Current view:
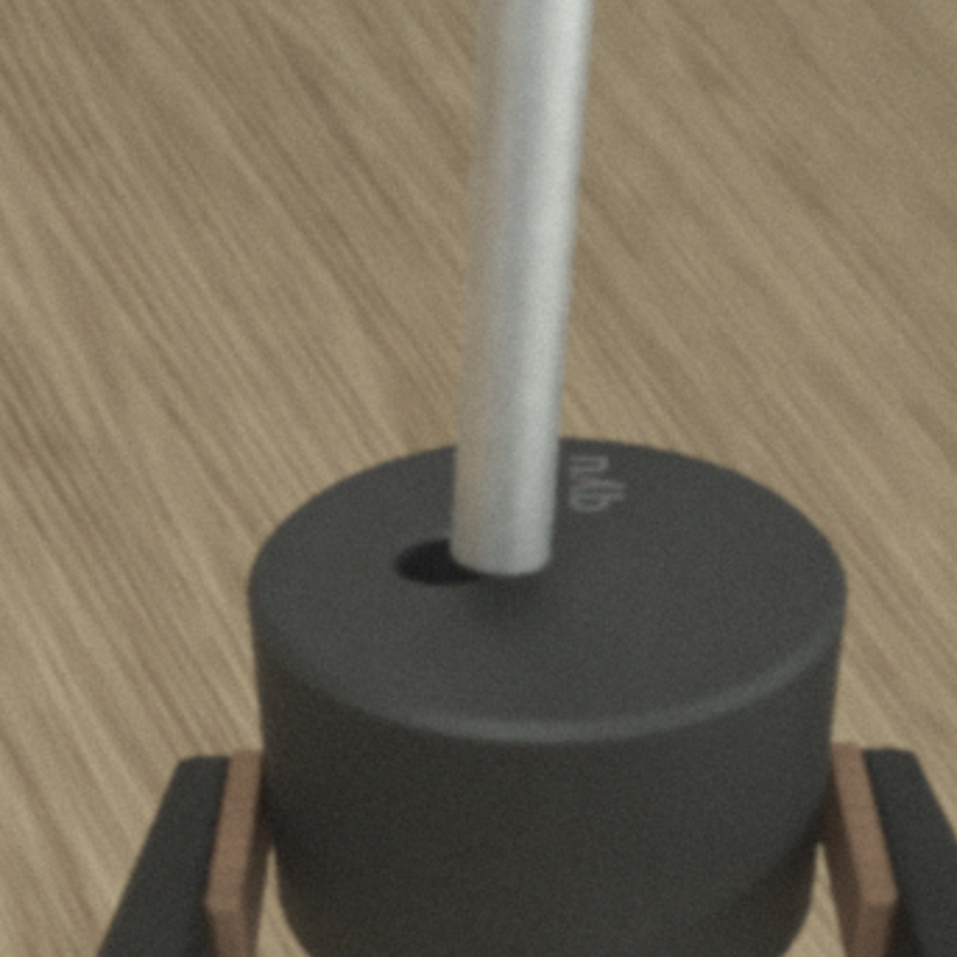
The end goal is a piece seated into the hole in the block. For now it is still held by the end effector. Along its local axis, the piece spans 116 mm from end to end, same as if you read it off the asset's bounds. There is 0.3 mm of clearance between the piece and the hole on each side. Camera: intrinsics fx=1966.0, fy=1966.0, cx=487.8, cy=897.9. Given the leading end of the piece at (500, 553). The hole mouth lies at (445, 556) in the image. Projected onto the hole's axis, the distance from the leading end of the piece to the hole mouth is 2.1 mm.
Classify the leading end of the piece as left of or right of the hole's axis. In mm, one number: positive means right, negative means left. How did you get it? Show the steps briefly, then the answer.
Tip at (500, 553), hole at (445, 556)
Gap along the axis ≈ 2.1 mm
Pushed straight in, it lands at (500, 582)
Its miss has a component of 55.0 px right
Scale that way ≈ 15.0 px/mm
Offset = 55.0 / 15.0 = 3.7 mm
Answer: 3.7
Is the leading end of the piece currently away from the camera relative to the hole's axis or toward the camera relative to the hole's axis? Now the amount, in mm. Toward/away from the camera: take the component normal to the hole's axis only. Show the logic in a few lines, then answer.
Tip at (500, 553), hole at (445, 556)
Gap along the axis ≈ 2.1 mm
Pushed straight in, it lands at (500, 582)
Its miss has a component of 26.3 px toward the camera
Scale that way ≈ 7.39 px/mm
Offset = 26.3 / 7.39 = 3.6 mm
Answer: 3.6 mm toward
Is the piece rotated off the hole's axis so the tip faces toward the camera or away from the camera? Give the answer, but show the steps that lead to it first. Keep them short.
Tip at (500, 553)
20 mm back along its center line: (520, 241)
If it were straight, that would be at (497, 250)
The difference has a component of 11.0 px away from the camera
At about 6.16 px/mm, that's 11.0 / 6.16 = 1.8 mm
Its back end leans asin(1.8 / 20) = 5° that way, so its tip points toward the camera
Answer: toward
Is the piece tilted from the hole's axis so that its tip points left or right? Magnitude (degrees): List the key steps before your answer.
Tip at (500, 553)
20 mm back along its center line: (520, 241)
If it were straight, that would be at (497, 250)
The difference has a component of 24.5 px right
At about 16.85 px/mm, that's 24.5 / 16.85 = 1.5 mm
Its back end leans asin(1.5 / 20) = 4° that way, so its tip points left
Answer: 4° left
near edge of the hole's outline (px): (445, 582)
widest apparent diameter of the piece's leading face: 96 px
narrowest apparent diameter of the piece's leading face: 39 px
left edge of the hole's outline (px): (393, 557)
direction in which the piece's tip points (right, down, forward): [-0.06, 0.83, 0.55]
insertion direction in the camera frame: [0.01, 0.78, 0.62]
